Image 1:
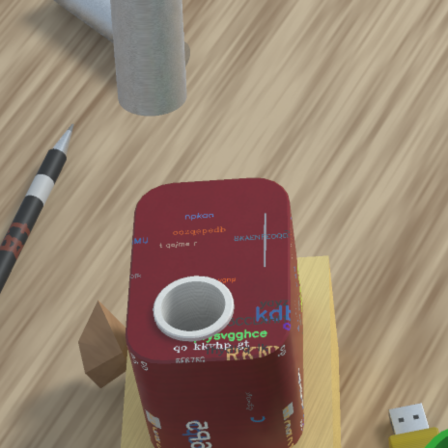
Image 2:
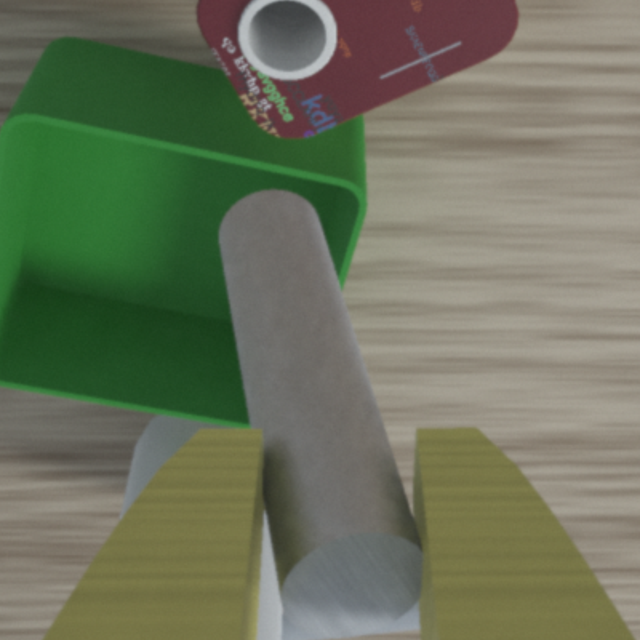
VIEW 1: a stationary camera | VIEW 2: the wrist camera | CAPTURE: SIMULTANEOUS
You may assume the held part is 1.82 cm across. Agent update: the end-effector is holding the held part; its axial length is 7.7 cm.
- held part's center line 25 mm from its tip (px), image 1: (147, 14)
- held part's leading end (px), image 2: (269, 233)
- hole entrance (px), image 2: (287, 36)
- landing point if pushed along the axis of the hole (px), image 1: (193, 304)
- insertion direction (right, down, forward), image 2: [-0.02, -0.49, 0.87]
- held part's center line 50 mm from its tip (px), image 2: (317, 429)
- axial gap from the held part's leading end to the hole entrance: 86 mm
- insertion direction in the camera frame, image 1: [0.12, 0.64, 0.75]
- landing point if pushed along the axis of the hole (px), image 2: (289, 36)
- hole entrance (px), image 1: (193, 305)
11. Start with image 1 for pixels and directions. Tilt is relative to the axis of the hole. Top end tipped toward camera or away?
away
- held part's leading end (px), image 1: (152, 96)
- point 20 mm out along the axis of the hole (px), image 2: (283, 71)
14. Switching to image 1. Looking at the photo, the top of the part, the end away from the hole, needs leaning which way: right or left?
left
